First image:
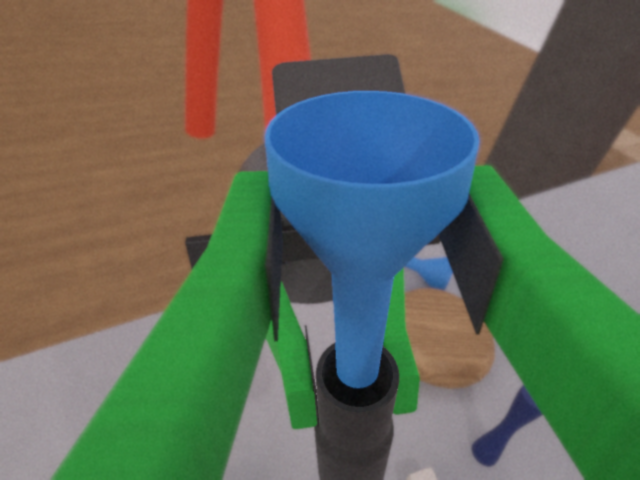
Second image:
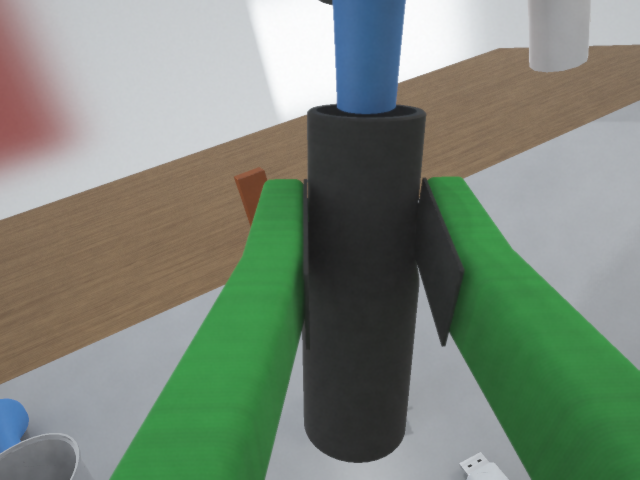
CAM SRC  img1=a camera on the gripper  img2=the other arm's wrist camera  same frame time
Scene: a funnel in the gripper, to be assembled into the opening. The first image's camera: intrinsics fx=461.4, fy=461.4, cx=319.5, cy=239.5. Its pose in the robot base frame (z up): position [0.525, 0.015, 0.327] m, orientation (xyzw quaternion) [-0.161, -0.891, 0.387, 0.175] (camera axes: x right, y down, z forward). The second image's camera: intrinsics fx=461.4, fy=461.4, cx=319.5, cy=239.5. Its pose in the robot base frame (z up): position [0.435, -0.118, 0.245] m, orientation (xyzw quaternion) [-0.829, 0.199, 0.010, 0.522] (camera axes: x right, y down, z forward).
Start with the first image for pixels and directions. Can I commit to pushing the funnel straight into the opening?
Not yet. Swing the funnel's rear end 7 degrees toward the camera, pivoting on its tip. Then slide it straight in.
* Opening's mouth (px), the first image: [357, 372]
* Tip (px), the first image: [357, 369]
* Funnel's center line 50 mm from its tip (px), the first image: [365, 217]
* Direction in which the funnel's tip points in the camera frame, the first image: [0.02, 0.78, 0.63]
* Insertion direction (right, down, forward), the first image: [0.03, 0.69, 0.72]
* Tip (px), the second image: [366, 105]
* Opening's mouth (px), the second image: [366, 109]
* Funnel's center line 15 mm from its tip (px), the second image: [368, 17]
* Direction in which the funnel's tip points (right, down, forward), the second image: [0.02, 0.86, 0.51]
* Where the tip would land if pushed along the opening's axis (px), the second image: [366, 110]
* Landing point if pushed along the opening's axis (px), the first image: [357, 371]
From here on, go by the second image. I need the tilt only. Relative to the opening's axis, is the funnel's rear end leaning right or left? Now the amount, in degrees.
Left, 1 degree
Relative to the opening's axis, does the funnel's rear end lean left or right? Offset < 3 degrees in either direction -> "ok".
ok
